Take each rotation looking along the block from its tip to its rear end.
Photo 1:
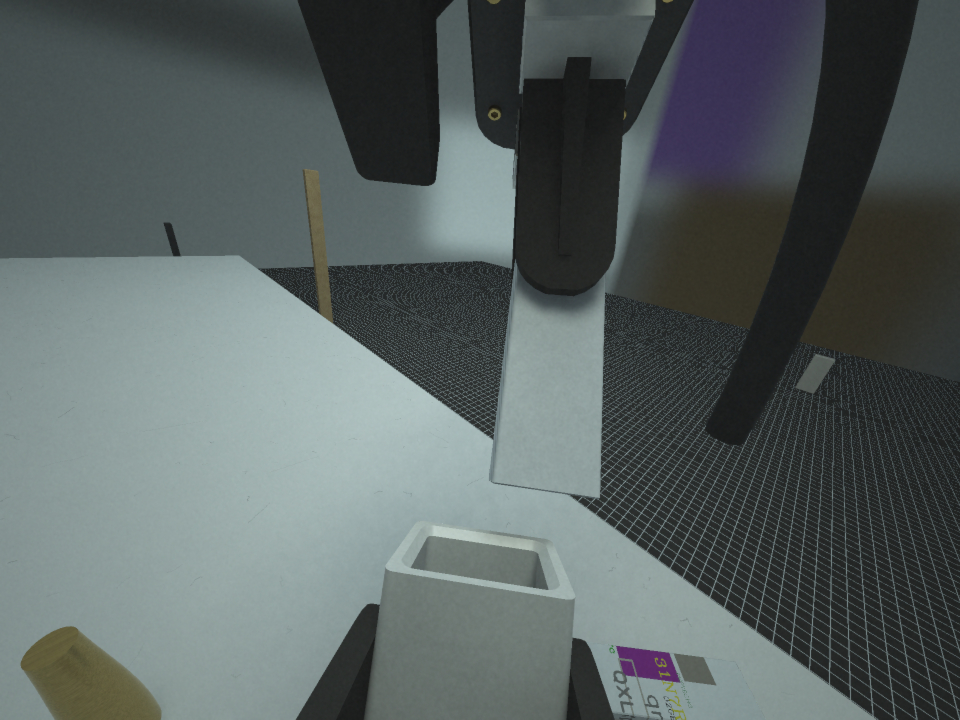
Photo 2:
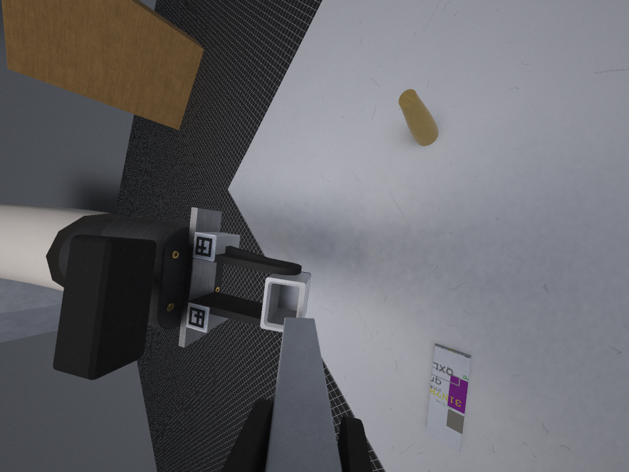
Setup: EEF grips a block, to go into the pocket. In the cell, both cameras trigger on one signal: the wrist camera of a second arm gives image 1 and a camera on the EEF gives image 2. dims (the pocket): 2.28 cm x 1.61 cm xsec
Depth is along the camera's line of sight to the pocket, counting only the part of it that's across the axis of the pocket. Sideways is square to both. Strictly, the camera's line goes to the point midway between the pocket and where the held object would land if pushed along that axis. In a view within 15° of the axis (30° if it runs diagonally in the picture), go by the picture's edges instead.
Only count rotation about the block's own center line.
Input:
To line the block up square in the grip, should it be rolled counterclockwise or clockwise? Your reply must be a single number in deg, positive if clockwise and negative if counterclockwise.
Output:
-3
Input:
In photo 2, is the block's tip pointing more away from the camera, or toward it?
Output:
away
